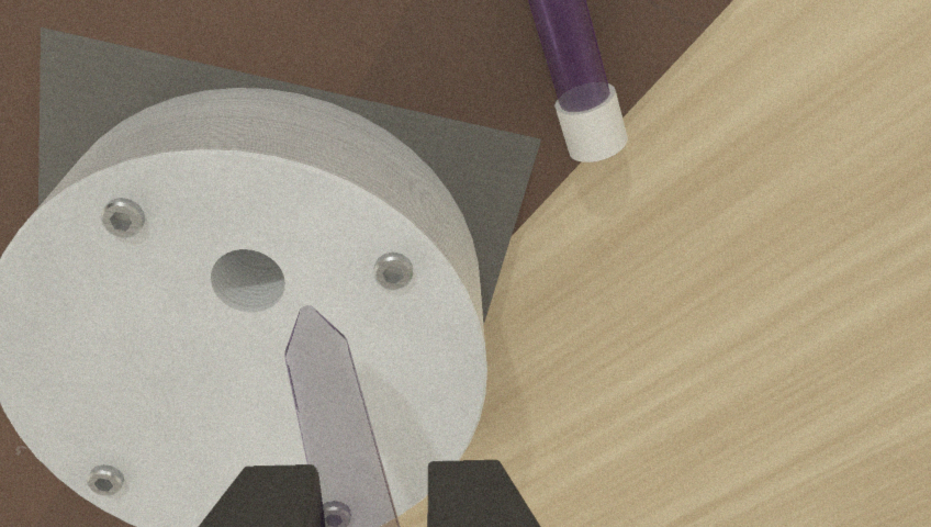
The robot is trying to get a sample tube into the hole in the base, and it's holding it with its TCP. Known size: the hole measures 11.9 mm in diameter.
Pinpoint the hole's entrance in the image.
[247, 281]
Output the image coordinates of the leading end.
[306, 310]
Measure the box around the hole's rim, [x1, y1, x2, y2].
[210, 249, 285, 312]
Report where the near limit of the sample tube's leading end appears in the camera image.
[309, 305]
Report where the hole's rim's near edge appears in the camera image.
[256, 251]
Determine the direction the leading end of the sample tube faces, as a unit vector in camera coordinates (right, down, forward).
[-0.29, -0.65, 0.70]
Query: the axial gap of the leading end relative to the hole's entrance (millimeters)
16.9 mm
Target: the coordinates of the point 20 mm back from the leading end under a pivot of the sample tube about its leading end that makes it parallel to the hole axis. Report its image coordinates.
[286, 400]
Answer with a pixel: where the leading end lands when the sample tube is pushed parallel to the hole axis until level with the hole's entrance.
[320, 252]
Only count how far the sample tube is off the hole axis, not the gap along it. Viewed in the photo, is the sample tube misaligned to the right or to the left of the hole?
Right
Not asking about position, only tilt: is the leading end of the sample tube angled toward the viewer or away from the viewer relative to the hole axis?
toward
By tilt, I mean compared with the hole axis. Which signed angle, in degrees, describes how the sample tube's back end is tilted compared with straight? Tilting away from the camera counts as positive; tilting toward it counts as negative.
+7°
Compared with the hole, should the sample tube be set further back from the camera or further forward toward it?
Further back
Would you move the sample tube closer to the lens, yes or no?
No
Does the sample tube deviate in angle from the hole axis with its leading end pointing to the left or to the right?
left
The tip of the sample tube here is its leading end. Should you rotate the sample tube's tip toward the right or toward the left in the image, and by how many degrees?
Toward the right, 19°
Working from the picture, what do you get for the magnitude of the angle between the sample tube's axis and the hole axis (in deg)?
20 deg
